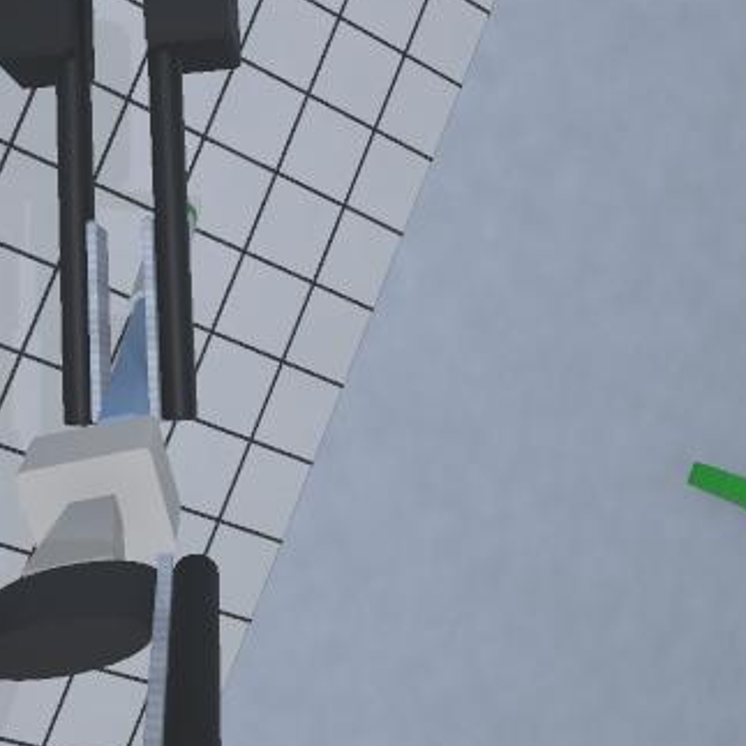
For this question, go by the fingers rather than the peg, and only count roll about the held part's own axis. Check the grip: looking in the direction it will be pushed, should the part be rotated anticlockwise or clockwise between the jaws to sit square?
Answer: It should be rotated clockwise between the jaws.
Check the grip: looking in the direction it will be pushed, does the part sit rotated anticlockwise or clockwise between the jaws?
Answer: It sits rotated anticlockwise between the jaws.
